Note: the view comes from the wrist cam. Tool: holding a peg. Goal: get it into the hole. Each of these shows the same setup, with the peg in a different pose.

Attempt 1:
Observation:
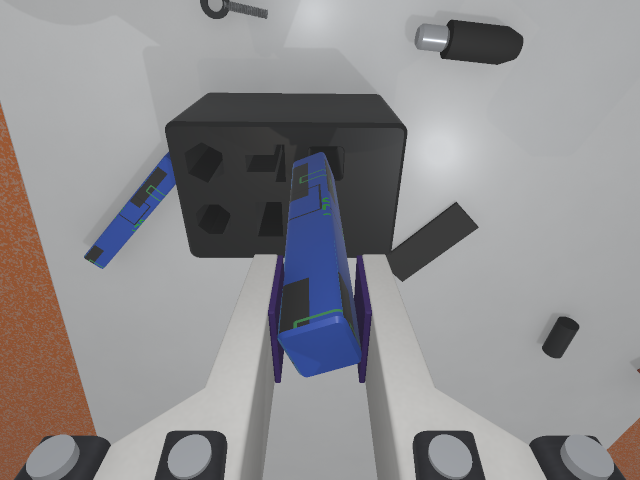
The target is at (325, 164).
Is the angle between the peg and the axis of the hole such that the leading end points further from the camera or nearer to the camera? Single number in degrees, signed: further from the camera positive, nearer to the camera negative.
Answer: 0

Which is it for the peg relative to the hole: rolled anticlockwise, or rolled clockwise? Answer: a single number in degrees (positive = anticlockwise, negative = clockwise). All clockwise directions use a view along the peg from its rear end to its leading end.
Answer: +21

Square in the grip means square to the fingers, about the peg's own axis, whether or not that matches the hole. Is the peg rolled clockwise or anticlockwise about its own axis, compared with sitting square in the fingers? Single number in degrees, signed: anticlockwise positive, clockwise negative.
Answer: +21

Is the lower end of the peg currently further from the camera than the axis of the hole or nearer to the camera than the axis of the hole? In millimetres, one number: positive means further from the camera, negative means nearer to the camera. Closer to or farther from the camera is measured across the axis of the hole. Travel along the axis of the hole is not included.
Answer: +2

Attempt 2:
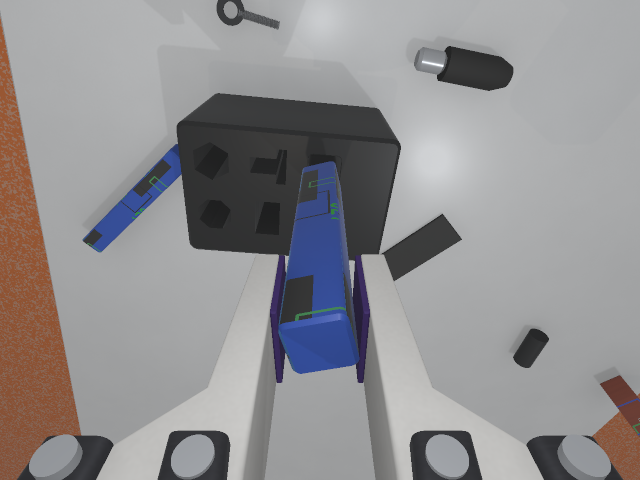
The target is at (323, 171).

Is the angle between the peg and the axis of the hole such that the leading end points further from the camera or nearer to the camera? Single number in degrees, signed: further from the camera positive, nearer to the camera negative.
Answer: +3

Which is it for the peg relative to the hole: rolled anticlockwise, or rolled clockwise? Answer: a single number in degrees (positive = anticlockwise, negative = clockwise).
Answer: +19

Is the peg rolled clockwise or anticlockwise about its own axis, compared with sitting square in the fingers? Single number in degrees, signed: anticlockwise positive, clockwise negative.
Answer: +14

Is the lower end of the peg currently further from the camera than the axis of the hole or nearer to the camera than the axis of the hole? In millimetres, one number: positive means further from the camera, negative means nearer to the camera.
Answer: -1

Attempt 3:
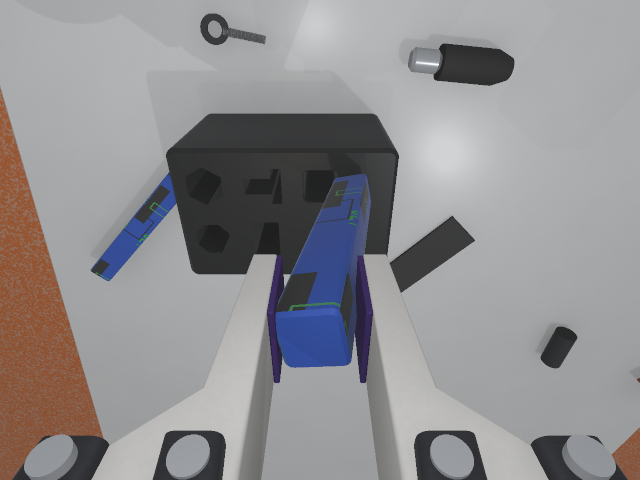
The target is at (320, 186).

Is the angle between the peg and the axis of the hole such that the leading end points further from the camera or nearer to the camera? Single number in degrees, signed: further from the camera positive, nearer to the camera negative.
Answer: +7

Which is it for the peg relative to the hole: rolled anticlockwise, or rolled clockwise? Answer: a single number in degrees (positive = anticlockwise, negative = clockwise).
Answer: +12

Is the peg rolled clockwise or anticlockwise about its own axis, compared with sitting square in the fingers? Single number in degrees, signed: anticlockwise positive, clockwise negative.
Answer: +12

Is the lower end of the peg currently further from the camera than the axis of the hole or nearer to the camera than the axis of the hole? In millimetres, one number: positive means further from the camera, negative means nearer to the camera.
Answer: +1

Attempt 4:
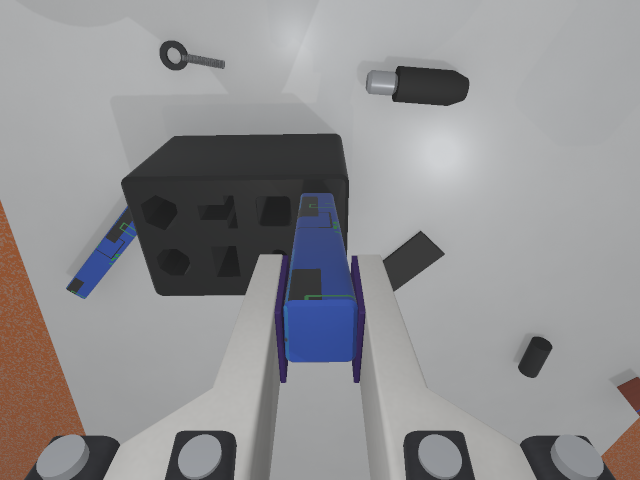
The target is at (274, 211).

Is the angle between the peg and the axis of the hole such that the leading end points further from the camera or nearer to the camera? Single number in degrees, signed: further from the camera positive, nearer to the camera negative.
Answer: +12

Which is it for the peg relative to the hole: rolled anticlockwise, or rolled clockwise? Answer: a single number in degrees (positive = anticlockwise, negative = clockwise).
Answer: -1

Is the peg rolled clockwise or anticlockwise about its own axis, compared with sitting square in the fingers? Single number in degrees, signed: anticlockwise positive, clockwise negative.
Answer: 0

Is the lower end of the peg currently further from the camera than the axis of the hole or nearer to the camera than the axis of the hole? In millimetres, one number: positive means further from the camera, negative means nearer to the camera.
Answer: -5

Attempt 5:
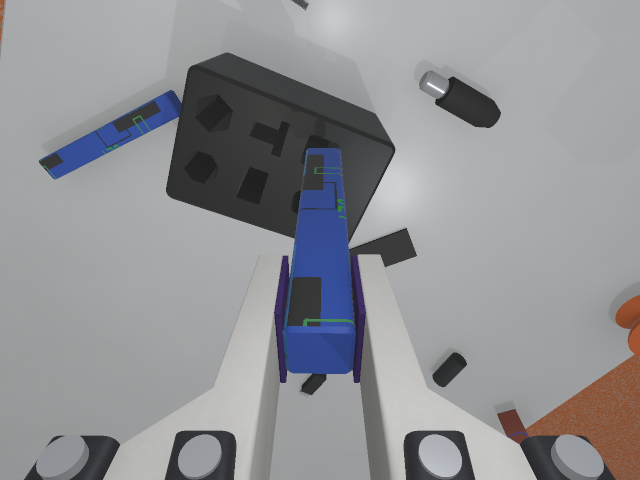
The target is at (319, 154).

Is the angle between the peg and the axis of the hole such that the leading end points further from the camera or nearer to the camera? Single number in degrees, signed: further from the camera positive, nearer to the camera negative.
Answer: -3

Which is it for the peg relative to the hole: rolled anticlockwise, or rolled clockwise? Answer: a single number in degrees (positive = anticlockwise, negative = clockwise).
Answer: +21

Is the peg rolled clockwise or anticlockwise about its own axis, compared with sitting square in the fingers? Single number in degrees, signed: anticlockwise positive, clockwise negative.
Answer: 0

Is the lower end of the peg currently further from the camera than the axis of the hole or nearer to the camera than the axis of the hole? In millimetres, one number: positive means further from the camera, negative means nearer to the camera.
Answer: -3

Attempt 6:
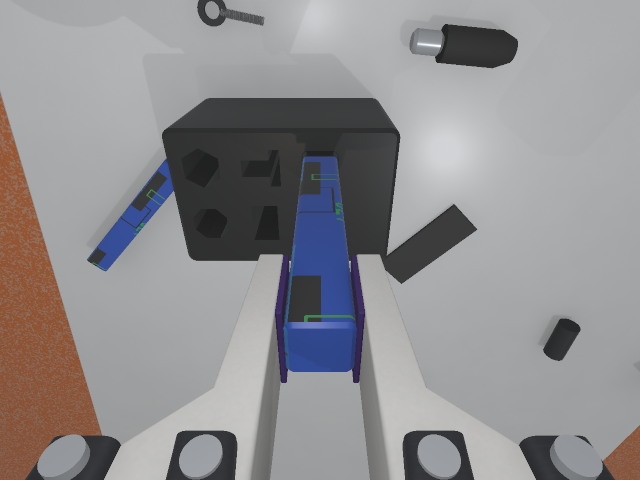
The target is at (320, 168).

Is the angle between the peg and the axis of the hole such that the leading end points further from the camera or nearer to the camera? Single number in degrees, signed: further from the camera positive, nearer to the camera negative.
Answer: 0

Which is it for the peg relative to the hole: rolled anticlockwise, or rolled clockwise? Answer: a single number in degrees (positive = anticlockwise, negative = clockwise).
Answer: 0

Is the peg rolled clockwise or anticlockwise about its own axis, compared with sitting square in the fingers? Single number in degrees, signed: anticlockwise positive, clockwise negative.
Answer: 0

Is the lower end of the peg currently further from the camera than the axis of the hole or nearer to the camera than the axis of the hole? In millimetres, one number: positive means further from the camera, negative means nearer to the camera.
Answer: 0

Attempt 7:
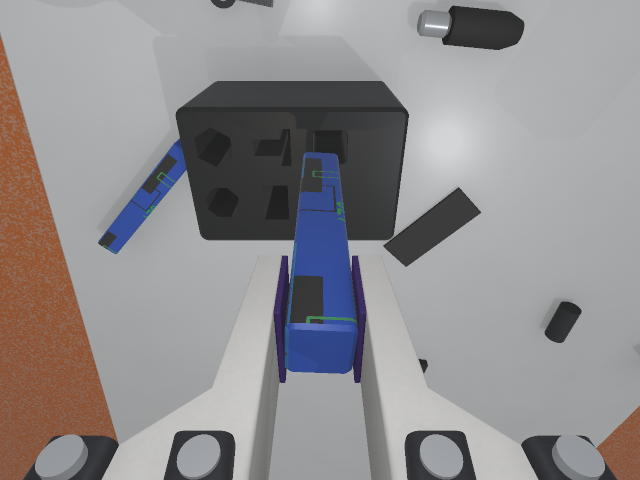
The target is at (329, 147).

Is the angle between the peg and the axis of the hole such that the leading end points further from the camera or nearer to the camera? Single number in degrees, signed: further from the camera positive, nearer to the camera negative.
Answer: 0

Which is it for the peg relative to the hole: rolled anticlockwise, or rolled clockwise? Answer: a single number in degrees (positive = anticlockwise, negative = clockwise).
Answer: -3

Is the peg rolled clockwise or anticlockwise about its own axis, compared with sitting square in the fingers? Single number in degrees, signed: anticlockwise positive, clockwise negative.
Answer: -3

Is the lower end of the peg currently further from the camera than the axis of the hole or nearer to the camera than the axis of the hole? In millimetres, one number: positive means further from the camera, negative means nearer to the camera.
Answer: +4

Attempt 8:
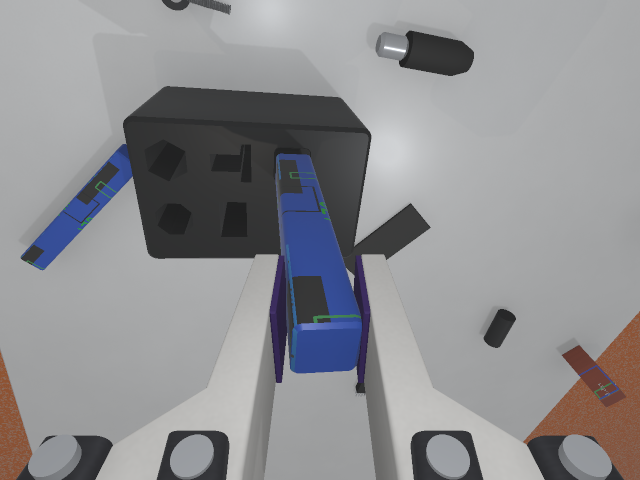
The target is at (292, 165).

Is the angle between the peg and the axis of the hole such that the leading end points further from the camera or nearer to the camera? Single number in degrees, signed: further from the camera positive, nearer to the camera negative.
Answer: 0

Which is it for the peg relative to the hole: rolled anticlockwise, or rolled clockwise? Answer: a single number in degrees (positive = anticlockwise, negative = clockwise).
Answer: 0

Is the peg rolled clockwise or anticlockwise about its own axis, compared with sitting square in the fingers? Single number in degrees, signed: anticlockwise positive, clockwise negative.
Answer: -5

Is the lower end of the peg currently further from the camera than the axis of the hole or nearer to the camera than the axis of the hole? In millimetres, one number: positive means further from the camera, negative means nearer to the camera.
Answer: 0
